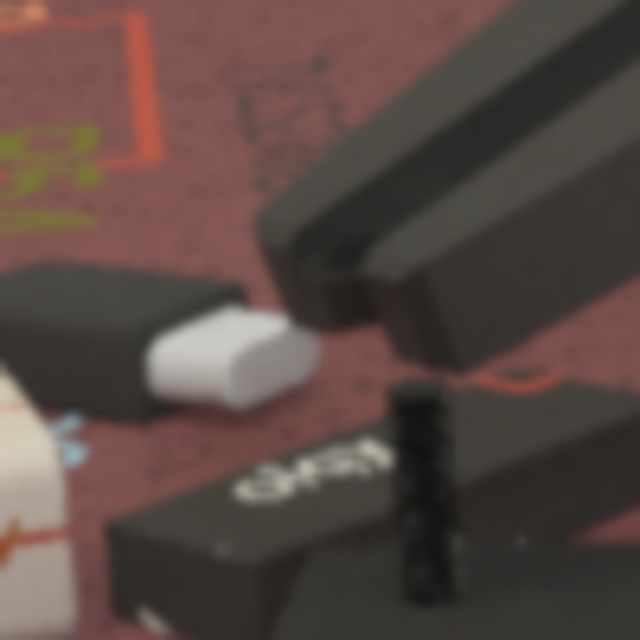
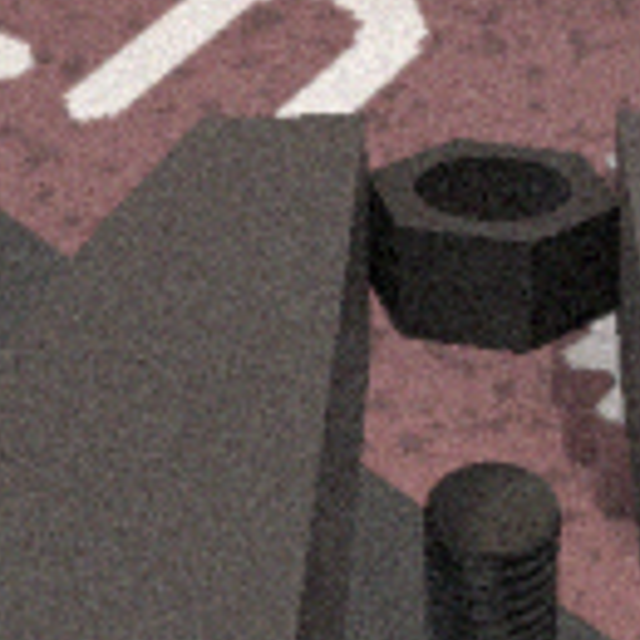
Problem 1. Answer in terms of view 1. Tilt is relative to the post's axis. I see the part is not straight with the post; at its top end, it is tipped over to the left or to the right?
It is tipped to the left.
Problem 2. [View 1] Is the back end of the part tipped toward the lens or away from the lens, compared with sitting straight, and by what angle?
Toward the lens, 7°
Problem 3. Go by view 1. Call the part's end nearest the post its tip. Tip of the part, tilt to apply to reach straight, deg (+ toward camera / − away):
7°
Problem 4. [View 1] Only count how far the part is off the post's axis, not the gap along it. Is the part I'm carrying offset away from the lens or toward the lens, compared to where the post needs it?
It's offset toward the lens.
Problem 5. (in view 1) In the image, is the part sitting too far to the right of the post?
No
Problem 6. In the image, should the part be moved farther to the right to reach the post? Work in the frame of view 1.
Yes
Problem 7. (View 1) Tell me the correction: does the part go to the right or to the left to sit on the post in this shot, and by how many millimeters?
To the right, 3 millimeters
